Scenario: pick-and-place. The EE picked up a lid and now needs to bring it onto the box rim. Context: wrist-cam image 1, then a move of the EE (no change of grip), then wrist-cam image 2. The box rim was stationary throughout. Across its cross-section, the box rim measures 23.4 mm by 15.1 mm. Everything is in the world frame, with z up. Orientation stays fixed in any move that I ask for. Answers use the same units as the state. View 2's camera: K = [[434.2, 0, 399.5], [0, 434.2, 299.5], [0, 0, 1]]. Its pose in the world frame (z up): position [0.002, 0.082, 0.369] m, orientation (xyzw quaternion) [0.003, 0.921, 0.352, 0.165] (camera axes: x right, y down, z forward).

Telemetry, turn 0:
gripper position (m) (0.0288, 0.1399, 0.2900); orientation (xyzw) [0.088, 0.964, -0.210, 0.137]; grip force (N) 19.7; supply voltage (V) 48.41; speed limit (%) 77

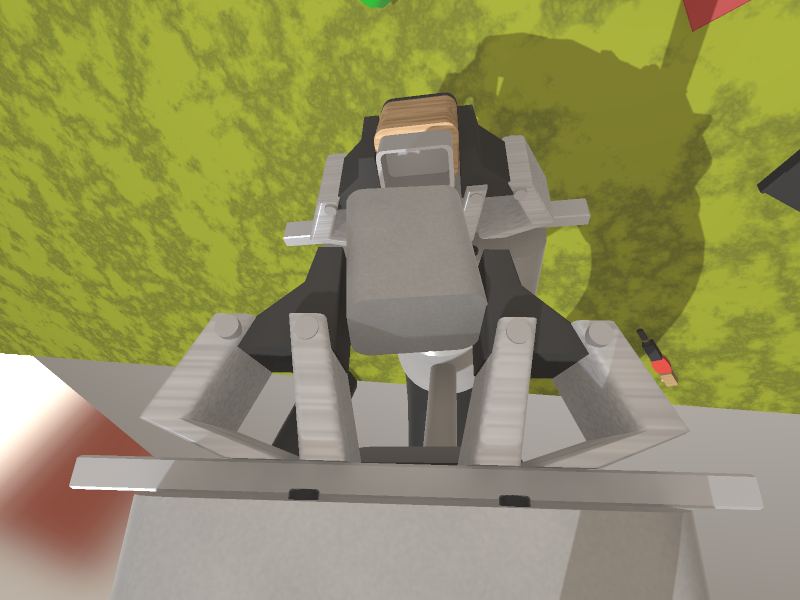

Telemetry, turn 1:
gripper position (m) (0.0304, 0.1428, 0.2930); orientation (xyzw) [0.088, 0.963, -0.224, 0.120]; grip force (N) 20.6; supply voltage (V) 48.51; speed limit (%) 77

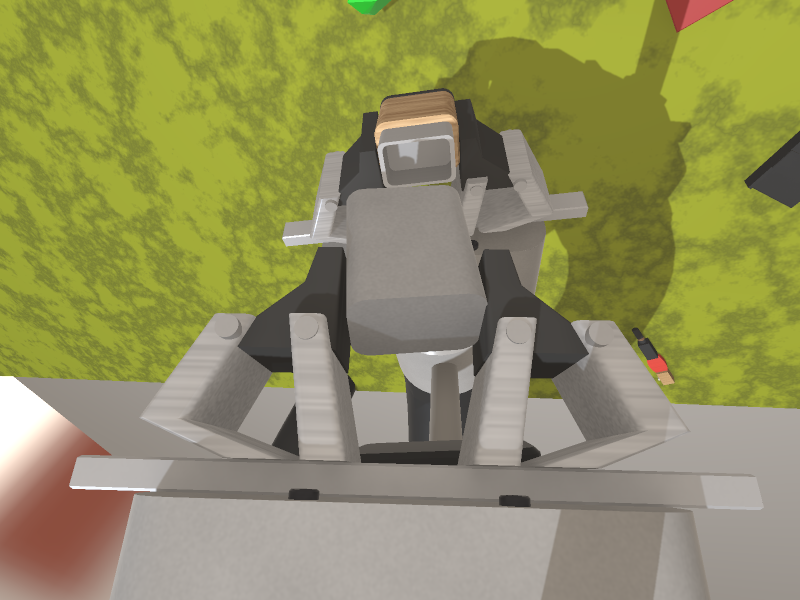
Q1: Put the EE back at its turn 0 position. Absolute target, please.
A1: (0.0288, 0.1399, 0.2900)

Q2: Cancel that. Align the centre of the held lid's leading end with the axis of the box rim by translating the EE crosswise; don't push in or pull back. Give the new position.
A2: (0.0271, 0.1425, 0.2921)
